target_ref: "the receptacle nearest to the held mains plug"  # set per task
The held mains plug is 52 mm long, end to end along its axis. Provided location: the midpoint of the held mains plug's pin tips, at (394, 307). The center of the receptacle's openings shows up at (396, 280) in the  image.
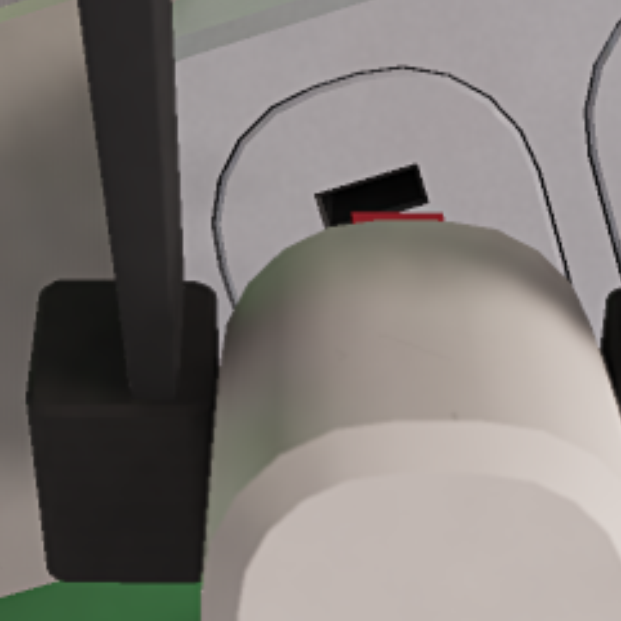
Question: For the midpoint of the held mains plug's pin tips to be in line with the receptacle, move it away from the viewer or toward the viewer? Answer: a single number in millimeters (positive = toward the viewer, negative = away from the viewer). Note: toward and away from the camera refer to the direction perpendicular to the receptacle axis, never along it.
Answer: 0
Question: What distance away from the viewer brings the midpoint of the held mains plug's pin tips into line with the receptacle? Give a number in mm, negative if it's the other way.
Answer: 0
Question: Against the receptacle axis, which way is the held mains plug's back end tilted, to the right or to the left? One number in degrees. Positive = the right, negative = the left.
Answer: +2
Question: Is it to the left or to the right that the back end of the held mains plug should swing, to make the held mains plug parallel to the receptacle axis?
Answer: Left
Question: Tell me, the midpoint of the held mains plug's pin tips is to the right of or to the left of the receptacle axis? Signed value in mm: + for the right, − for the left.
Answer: 0
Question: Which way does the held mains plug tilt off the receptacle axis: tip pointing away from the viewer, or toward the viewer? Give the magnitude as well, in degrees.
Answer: 4 degrees toward
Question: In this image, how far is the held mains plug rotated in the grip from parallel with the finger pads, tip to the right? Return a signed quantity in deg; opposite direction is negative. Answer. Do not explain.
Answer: -1
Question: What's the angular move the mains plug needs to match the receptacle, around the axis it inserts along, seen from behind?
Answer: 18 degrees counterclockwise
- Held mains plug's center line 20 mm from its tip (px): (406, 419)
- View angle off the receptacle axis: 15 degrees
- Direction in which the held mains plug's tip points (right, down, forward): [-0.02, -0.48, 0.88]
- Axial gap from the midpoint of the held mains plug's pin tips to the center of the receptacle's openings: 8 mm
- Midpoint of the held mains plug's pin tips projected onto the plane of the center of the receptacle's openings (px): (395, 278)
